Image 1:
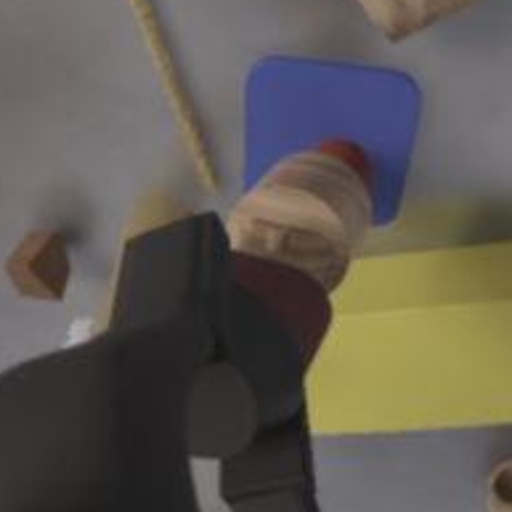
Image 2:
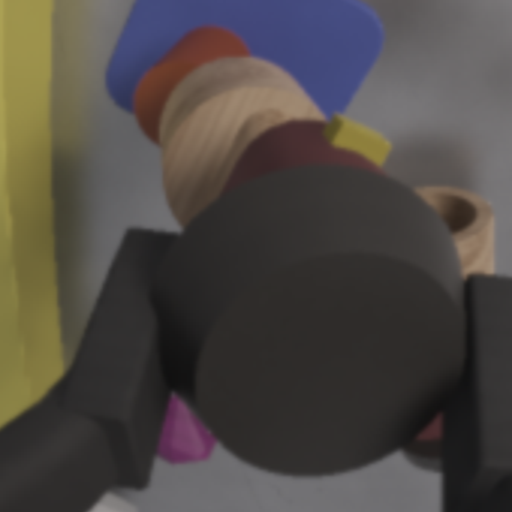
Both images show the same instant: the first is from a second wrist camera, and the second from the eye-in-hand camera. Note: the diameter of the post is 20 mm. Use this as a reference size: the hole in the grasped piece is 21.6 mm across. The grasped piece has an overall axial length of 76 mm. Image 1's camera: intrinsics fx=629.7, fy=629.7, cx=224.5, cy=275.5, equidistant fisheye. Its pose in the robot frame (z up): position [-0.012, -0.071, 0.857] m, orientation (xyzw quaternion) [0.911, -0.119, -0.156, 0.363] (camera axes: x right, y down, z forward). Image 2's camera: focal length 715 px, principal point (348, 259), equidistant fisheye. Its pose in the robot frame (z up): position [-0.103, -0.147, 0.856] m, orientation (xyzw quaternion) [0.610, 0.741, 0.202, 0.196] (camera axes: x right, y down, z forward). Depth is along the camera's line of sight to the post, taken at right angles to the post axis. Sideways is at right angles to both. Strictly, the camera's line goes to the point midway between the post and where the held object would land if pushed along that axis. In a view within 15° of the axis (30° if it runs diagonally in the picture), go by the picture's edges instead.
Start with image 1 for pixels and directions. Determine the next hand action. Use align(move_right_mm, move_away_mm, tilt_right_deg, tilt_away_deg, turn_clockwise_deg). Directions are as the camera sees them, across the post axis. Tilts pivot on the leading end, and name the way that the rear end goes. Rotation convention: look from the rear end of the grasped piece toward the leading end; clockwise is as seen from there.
align(5.0, 12.2, 12, 13, 0)

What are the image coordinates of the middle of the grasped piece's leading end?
(315, 206)

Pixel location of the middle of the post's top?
(332, 225)

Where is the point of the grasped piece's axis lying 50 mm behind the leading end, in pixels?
(241, 309)

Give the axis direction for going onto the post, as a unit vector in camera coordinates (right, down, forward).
[0.20, -0.70, 0.69]

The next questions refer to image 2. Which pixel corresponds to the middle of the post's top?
(180, 108)

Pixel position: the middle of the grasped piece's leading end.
(236, 131)

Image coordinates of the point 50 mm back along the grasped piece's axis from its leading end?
(284, 251)

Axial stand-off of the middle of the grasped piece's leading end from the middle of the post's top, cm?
0.82 cm

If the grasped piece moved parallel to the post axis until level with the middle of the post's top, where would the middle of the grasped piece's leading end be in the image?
(244, 115)

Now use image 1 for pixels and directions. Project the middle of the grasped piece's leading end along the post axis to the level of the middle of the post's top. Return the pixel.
(318, 187)
